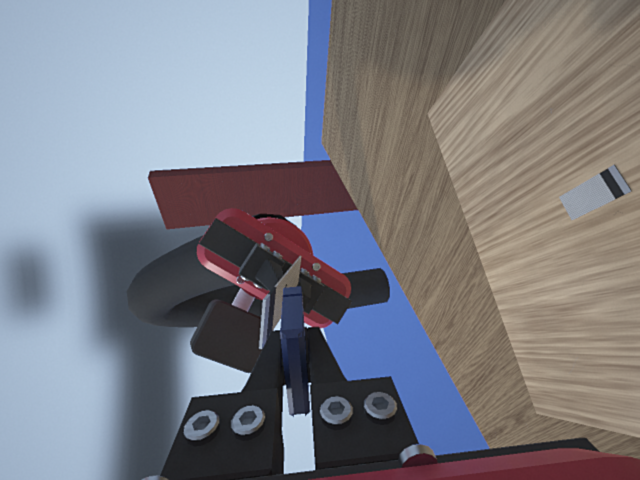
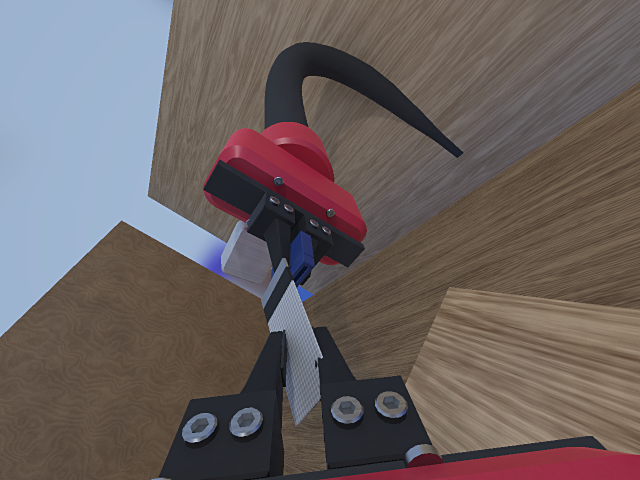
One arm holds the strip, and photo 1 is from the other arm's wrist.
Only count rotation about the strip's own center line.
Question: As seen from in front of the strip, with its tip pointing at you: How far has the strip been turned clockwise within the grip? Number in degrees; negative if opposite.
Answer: -29
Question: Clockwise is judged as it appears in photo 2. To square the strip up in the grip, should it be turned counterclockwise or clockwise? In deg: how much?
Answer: 29° counterclockwise
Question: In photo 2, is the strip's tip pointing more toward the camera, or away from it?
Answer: away
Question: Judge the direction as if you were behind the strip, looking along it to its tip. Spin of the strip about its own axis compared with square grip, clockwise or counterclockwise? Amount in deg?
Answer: 29° clockwise
